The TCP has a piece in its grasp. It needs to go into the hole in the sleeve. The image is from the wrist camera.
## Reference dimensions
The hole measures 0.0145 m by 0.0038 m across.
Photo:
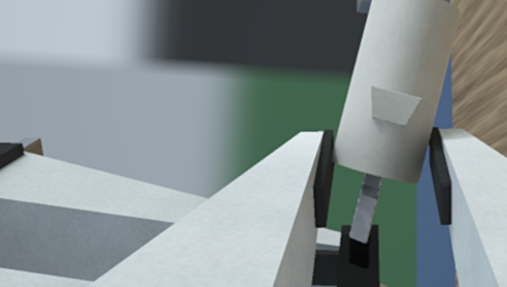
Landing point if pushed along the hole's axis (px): (358, 248)
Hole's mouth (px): (358, 247)
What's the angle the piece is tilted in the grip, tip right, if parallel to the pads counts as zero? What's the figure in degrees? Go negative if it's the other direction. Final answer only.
-15.7
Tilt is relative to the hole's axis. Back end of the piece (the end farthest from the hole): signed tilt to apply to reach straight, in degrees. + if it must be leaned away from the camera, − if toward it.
-17.8°
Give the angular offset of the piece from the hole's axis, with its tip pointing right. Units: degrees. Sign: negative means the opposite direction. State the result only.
-16.4
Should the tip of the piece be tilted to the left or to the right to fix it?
The tip should be tilted to the right.
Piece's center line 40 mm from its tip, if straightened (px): (351, 9)
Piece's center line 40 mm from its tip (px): (413, 16)
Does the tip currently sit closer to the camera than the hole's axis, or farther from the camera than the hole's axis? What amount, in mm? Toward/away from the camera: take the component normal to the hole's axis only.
Closer, 0.1 mm
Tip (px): (358, 234)
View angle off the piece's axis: 81.0°
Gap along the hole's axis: 2.6 mm
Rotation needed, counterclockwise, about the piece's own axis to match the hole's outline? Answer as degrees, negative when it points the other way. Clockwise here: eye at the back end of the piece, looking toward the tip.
+1.7
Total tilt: 24.0°
